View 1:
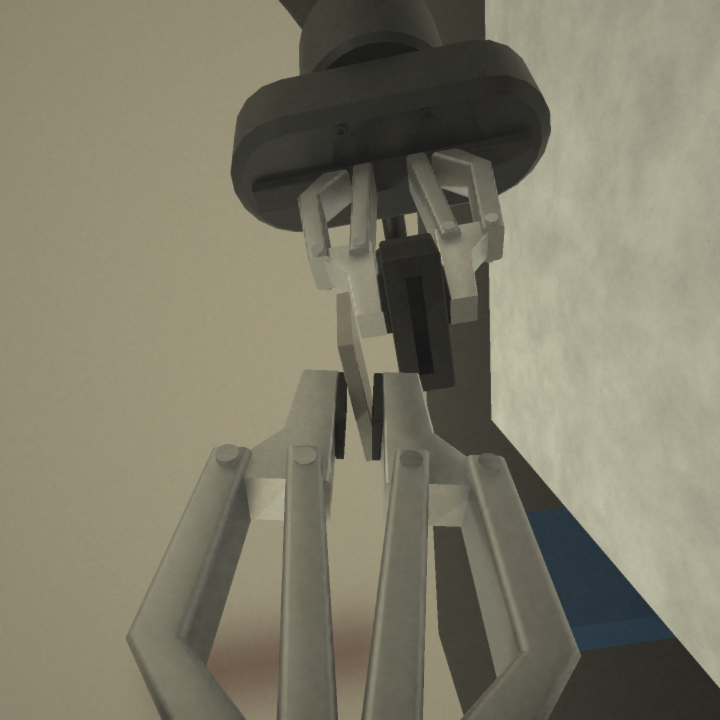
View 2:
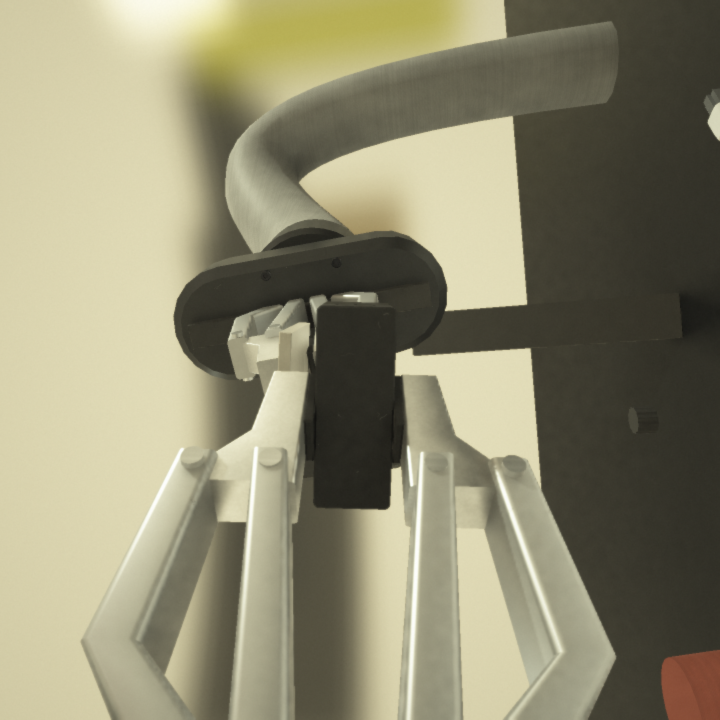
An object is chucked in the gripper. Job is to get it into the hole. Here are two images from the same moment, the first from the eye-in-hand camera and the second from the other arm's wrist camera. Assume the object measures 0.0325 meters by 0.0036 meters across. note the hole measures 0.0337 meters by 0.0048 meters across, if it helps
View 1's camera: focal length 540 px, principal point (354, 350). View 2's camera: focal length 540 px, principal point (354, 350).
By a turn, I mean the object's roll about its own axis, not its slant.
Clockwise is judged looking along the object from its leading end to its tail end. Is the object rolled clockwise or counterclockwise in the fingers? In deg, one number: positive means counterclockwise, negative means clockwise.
-13

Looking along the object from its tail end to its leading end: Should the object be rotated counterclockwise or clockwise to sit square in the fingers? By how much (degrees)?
13° clockwise
